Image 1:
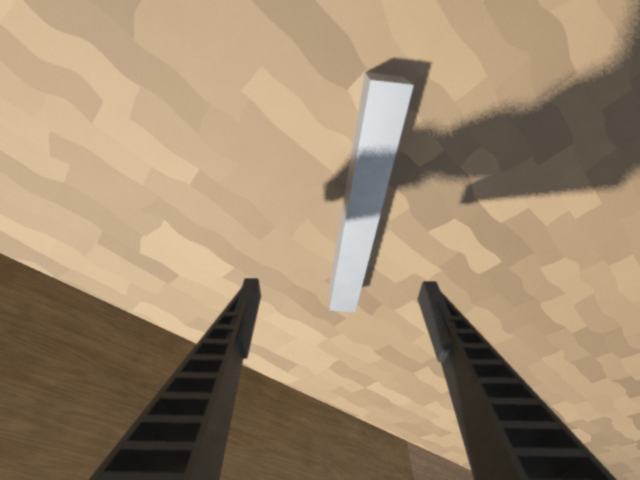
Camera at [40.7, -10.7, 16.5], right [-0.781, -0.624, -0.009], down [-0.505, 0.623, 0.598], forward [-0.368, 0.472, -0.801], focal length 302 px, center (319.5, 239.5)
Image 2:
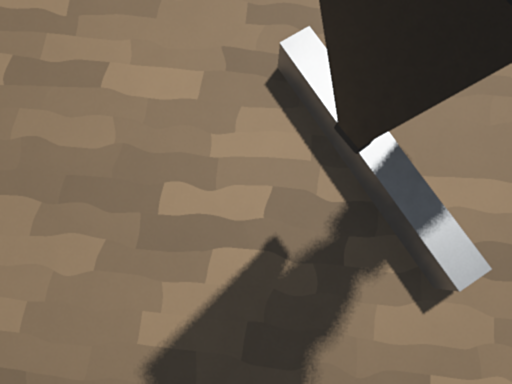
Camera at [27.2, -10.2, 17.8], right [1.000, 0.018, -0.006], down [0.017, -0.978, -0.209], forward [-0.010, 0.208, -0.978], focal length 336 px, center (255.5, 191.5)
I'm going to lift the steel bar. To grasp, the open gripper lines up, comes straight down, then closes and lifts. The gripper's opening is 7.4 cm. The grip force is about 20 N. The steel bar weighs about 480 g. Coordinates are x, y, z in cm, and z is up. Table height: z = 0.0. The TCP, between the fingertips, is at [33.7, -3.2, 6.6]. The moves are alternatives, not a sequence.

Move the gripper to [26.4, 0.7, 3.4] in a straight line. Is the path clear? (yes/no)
yes

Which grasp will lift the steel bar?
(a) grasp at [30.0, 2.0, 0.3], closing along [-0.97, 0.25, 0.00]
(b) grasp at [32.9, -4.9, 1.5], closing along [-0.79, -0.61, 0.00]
(b)

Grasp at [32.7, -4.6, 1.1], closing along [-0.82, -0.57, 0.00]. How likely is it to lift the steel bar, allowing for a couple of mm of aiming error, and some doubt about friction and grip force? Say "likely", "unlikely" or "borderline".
likely

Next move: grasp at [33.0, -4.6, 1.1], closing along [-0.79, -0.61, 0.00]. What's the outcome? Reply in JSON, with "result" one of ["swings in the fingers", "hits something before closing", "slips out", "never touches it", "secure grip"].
{"result": "secure grip"}

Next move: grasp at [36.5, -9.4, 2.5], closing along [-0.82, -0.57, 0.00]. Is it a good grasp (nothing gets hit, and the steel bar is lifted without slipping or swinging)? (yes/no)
no

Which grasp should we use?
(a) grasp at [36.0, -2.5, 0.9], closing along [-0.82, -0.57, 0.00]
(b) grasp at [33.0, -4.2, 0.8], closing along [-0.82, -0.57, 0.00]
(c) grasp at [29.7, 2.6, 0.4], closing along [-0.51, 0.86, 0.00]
(b)

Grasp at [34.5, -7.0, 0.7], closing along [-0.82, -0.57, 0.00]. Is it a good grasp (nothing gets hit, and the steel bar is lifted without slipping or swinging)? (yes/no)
yes
